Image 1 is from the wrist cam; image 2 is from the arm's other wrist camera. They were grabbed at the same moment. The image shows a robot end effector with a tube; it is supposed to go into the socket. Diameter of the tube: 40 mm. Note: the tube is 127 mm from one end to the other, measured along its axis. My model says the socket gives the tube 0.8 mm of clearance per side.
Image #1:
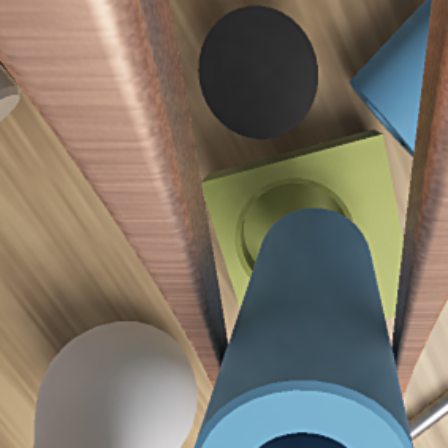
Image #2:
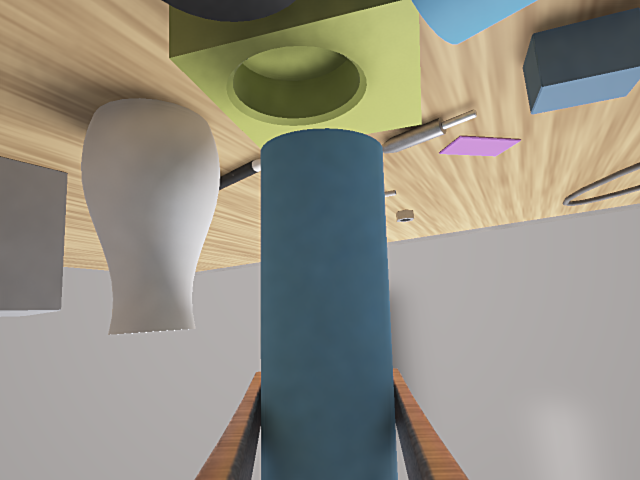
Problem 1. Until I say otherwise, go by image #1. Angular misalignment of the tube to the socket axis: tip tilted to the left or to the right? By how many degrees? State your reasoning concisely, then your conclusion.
Tip at (314, 265)
50 mm back along its center line: (312, 319)
If it were straight, that would be at (320, 311)
The difference has a component of 8.3 px to the left
At about 3.57 px/mm, that's 8.3 / 3.57 = 2.3 mm
Its rear end leans asin(2.3 / 50) = 3° that way, so its tip points to the right
Answer: right, 3 deg
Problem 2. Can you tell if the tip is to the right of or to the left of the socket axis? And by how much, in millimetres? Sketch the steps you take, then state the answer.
Tip at (314, 265), socket at (295, 241)
Gap along the axis ≈ 20.3 mm
Pushed straight in, it lands at (313, 251)
Its miss has a component of 17.2 px to the right
Scale that way ≈ 2.65 px/mm
Offset = 17.2 / 2.65 = 6.5 mm
Answer: right, 6.5 mm
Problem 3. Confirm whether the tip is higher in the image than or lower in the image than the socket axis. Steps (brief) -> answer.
Tip at (314, 265), socket at (295, 241)
Gap along the axis ≈ 20.3 mm
Pushed straight in, it lands at (313, 251)
Its miss has a component of 10.7 px toward the bottom of the picture
Scale that way ≈ 2.64 px/mm
Offset = 10.7 / 2.64 = 4.1 mm
Answer: lower
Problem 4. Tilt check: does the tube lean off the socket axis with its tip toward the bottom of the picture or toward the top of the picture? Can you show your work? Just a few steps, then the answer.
Tip at (314, 265)
50 mm back along its center line: (312, 319)
If it were straight, that would be at (320, 311)
The difference has a component of 7.2 px toward the bottom of the picture
At about 3.39 px/mm, that's 7.2 / 3.39 = 2.1 mm
Its rear end leans asin(2.1 / 50) = 2° that way, so its tip points toward the top of the picture
Answer: up
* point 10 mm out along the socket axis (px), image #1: (296, 247)
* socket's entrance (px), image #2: (297, 92)
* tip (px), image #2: (321, 154)
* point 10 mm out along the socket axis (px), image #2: (299, 120)
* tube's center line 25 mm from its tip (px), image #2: (323, 228)
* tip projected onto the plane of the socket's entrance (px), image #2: (317, 97)
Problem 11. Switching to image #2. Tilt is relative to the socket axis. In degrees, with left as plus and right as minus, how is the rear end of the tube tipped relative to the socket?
+3°
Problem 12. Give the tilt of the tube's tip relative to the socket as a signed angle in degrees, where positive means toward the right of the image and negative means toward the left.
+3°
